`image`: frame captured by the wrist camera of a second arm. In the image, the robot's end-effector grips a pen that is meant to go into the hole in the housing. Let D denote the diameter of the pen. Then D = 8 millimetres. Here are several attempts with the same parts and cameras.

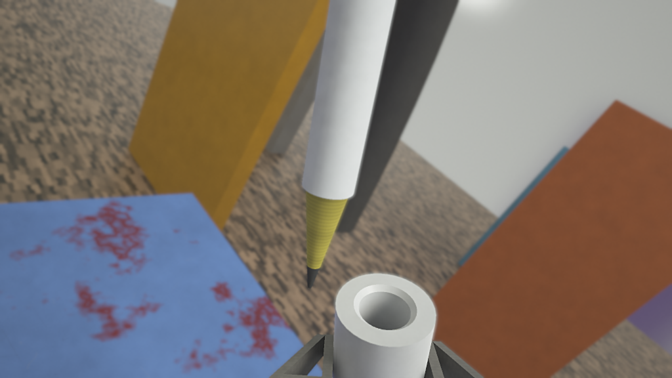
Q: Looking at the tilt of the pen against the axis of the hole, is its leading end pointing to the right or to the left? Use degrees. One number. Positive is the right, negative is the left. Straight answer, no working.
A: -8

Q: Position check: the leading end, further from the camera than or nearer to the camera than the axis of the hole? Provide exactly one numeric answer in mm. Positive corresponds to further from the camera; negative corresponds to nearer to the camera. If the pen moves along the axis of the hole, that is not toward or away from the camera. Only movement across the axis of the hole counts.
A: +2.7

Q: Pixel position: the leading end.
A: [309, 287]

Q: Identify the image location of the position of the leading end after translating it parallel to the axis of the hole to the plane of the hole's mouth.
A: [309, 288]

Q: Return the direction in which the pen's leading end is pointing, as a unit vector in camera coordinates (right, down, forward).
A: [-0.17, 0.91, 0.39]

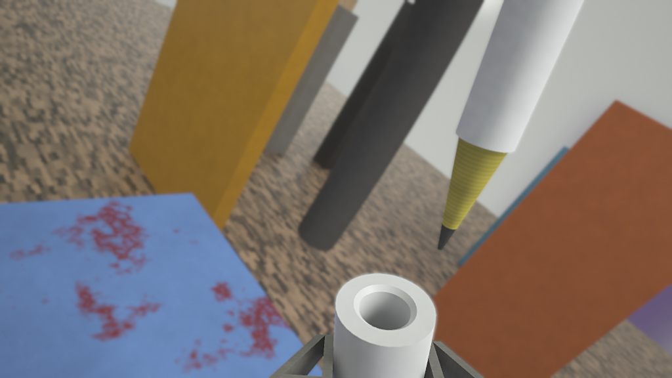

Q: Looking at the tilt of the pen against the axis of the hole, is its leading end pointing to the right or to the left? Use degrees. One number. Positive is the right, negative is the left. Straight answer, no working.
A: -9

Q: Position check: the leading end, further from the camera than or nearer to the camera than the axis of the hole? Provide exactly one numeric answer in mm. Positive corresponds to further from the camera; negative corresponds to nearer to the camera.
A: +5.7

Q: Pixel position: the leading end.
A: [439, 248]

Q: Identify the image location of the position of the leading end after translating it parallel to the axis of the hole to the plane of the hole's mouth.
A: [431, 292]

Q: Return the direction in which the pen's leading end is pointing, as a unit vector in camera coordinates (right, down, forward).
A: [-0.19, 0.87, 0.47]

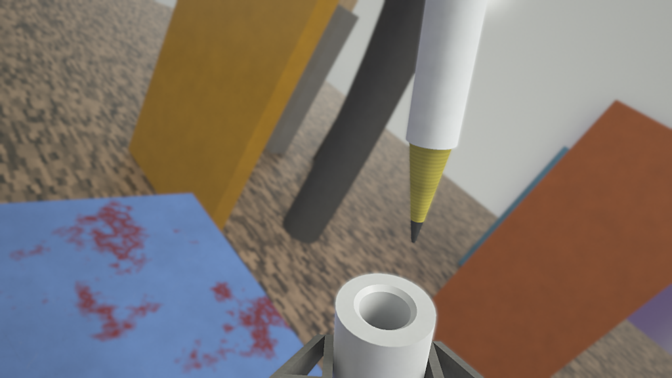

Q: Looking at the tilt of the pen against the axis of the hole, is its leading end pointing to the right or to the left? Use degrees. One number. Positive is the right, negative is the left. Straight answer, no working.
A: -1

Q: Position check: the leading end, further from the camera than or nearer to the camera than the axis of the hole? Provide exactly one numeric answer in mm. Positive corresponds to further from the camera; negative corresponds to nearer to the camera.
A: +10.8

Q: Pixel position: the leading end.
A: [413, 241]

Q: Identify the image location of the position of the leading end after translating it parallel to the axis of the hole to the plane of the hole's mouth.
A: [409, 268]

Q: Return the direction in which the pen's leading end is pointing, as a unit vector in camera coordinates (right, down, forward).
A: [-0.05, 0.91, 0.42]

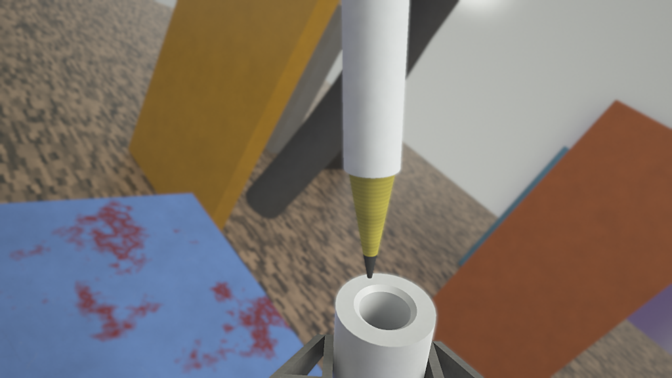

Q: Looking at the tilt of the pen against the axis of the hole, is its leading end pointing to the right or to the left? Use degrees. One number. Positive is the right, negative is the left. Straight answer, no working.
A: +4

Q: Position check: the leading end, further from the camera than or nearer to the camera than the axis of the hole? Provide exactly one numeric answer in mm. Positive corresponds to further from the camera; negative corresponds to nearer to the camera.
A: +1.3

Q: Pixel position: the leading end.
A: [369, 277]

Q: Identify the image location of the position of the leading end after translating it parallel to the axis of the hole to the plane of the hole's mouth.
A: [367, 297]

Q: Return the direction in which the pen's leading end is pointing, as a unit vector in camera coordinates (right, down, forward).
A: [0.03, 0.92, 0.39]

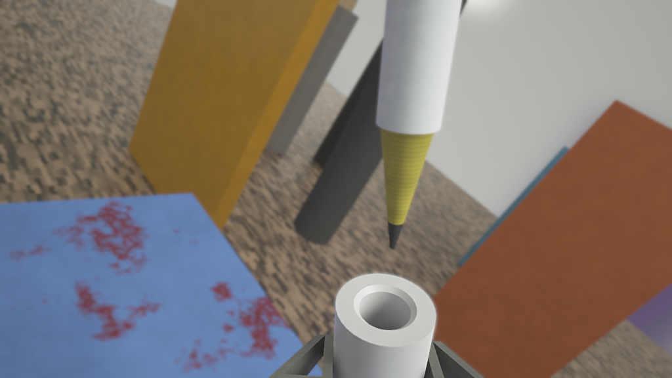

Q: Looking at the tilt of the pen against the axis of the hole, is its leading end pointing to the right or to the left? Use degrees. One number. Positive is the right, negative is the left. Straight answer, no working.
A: 0

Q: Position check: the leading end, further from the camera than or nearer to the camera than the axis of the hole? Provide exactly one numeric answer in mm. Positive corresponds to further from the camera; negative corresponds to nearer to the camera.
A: 0.0

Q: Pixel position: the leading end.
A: [392, 247]

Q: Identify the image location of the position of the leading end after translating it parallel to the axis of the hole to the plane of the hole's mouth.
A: [385, 305]

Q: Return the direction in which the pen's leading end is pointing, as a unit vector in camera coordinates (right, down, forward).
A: [-0.03, 0.90, 0.44]

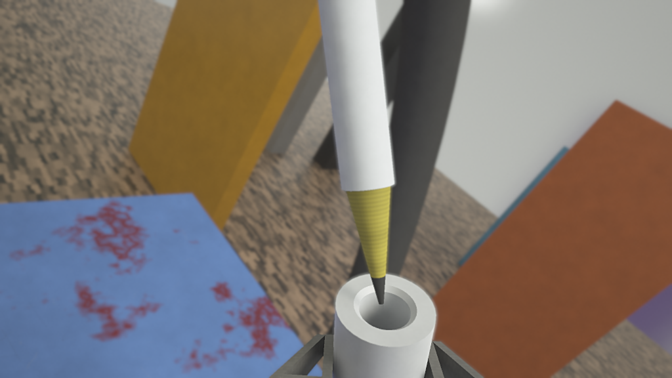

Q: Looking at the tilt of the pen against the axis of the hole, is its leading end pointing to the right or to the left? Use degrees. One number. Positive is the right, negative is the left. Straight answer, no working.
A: +13

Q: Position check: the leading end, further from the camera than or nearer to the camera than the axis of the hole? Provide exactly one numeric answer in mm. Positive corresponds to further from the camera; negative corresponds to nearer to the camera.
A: -1.4

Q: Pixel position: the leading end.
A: [381, 303]

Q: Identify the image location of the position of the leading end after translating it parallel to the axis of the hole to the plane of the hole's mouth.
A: [380, 310]

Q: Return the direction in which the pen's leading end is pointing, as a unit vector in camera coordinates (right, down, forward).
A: [0.13, 0.98, 0.13]

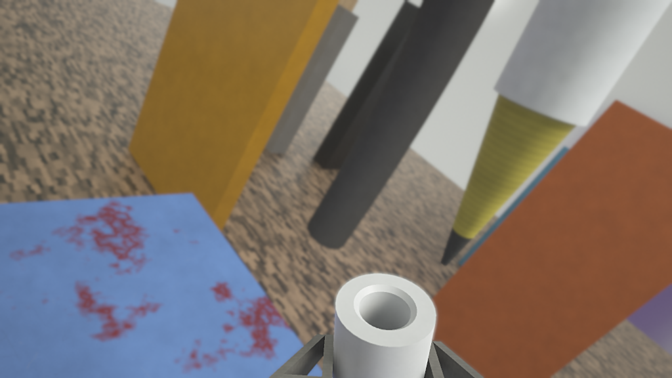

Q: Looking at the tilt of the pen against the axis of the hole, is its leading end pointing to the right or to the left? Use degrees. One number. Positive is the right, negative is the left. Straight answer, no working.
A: -16

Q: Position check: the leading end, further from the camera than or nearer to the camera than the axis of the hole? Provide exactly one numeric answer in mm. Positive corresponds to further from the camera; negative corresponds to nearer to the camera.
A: -10.6

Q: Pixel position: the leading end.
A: [443, 263]

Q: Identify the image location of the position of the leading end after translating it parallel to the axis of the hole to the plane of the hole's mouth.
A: [421, 372]

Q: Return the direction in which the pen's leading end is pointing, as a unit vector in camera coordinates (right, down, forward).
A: [-0.29, 0.83, 0.48]

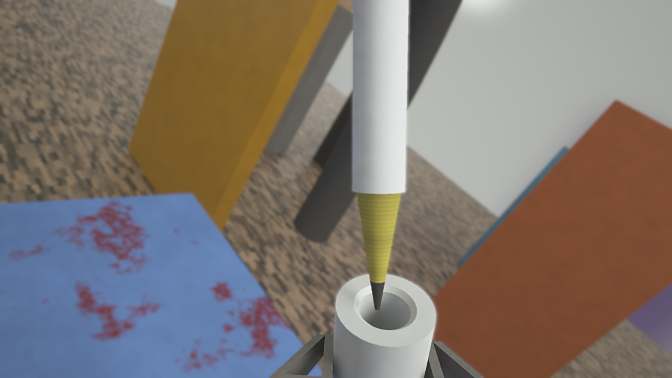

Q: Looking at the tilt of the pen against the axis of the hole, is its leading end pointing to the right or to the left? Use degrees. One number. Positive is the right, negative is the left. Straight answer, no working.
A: +6

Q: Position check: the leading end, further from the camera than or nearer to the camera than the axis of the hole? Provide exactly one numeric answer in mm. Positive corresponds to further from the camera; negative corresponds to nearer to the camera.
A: -1.7

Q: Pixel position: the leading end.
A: [377, 309]

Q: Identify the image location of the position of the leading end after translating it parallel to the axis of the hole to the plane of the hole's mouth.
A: [376, 312]

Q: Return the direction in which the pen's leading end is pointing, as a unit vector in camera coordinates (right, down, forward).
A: [0.00, 1.00, 0.10]
